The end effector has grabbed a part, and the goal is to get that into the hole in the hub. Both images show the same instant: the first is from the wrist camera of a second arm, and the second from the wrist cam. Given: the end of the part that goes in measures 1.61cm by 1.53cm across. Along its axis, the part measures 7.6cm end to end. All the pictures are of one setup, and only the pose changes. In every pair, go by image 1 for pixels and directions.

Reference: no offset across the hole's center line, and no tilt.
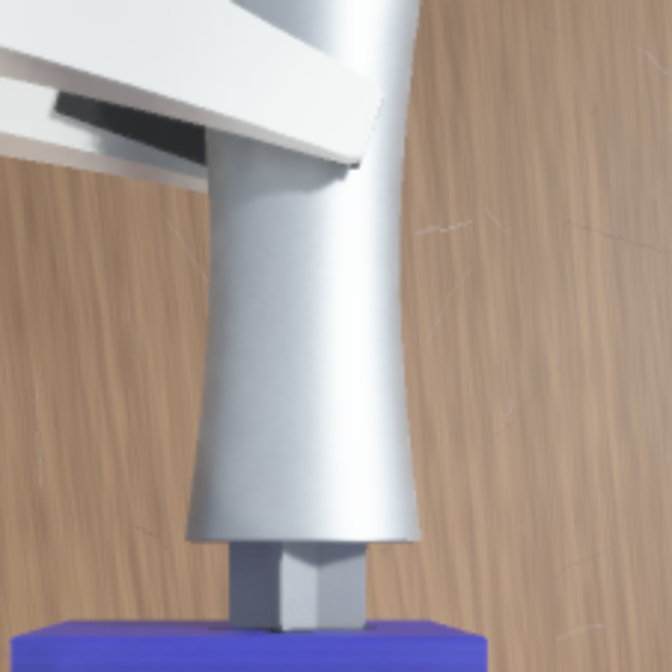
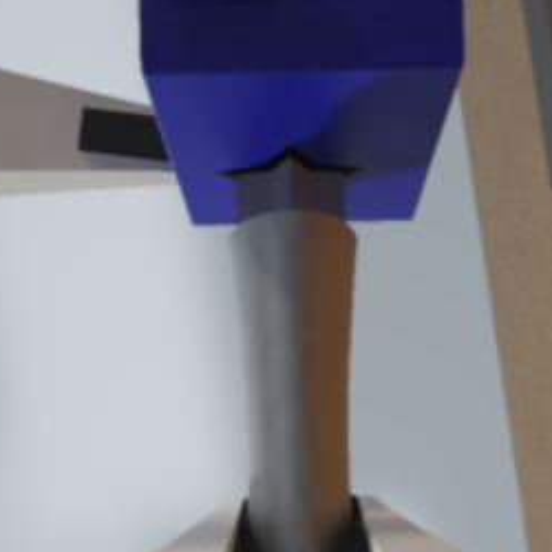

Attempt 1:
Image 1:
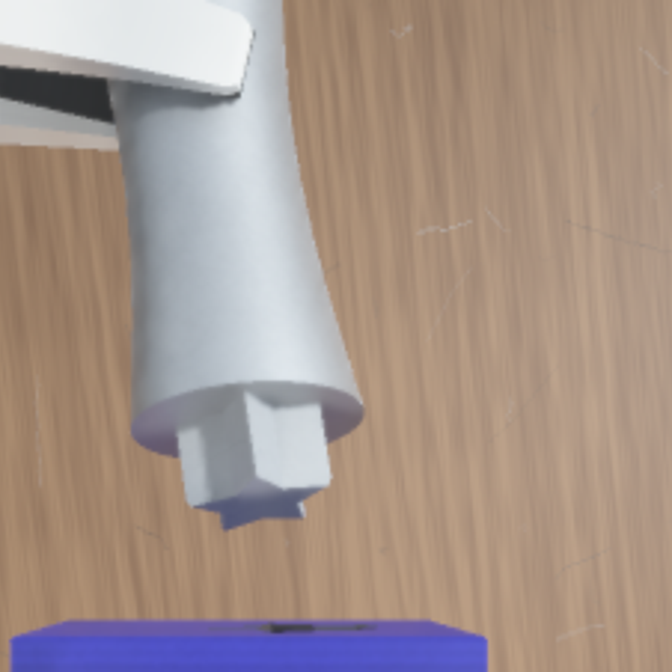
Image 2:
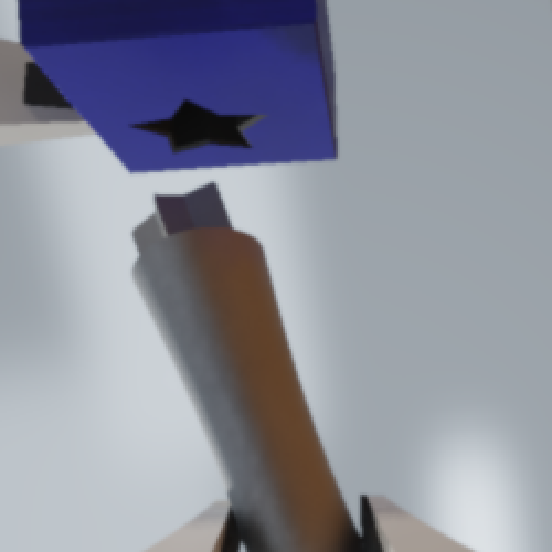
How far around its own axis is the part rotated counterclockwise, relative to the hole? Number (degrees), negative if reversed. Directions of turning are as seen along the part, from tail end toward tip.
16
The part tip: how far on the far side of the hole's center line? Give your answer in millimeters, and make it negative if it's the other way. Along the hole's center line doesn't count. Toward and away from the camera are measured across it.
-3.2
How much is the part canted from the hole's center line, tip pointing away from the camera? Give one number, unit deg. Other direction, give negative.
-19
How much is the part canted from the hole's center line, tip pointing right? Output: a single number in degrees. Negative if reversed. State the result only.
8
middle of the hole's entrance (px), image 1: (302, 627)
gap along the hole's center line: 13.9 mm

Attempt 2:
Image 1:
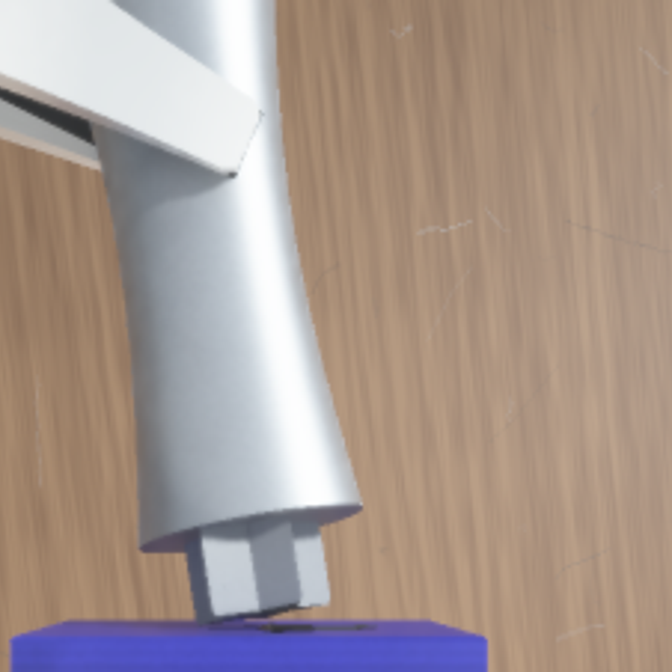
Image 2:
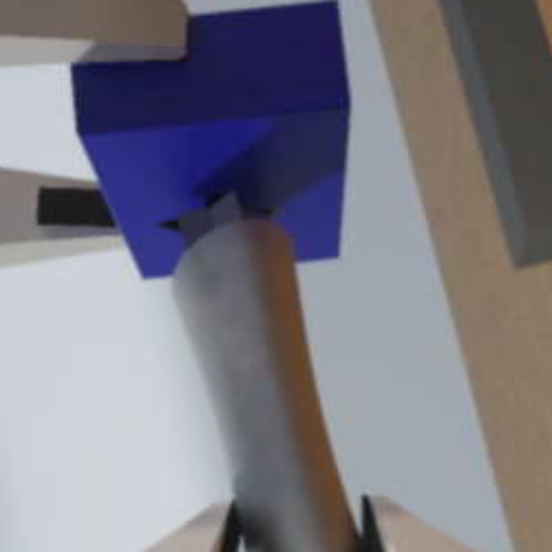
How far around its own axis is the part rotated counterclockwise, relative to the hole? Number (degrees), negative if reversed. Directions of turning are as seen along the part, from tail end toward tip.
-22
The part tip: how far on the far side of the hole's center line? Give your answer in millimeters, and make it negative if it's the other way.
-0.3
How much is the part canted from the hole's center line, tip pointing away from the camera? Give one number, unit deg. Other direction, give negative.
-7
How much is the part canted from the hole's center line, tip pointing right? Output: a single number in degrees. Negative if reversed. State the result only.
9
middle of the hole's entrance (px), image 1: (302, 627)
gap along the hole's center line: 1.7 mm

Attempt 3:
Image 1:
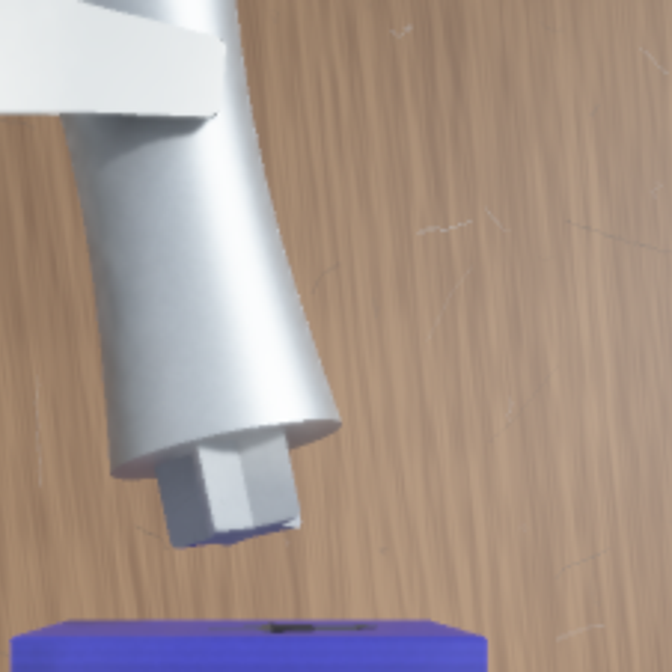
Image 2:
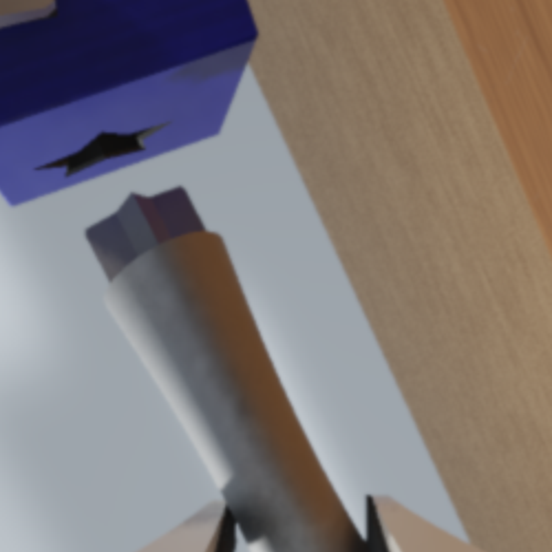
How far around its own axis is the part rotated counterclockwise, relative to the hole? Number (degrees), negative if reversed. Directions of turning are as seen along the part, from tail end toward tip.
-3
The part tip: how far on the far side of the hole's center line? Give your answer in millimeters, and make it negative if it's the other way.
0.2
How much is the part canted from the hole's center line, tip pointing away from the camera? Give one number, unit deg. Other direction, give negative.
-5
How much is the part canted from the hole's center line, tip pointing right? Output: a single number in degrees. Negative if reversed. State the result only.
12
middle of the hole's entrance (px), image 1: (302, 627)
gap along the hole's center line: 10.7 mm

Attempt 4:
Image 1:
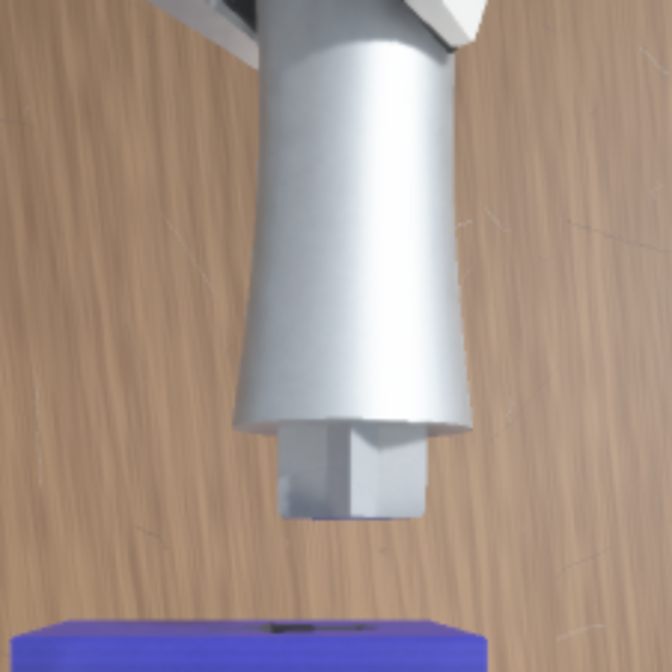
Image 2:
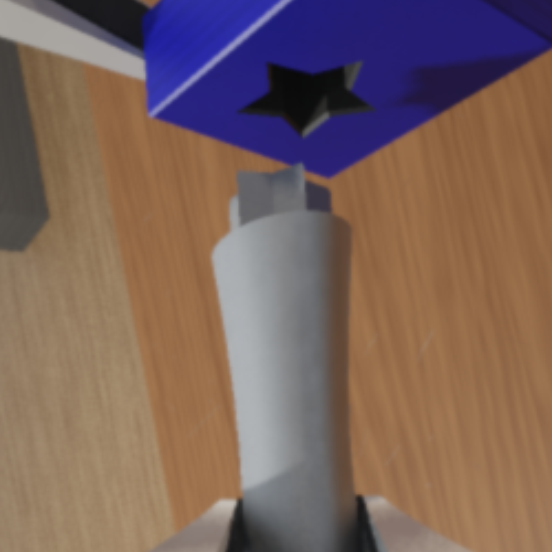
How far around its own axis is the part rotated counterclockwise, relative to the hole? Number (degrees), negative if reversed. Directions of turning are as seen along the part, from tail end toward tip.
12
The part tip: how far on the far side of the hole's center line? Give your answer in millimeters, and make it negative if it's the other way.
-2.7
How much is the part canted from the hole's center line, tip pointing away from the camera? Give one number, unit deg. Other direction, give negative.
0
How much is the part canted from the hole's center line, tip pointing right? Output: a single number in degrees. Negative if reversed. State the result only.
0
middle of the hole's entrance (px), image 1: (302, 627)
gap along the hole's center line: 12.3 mm
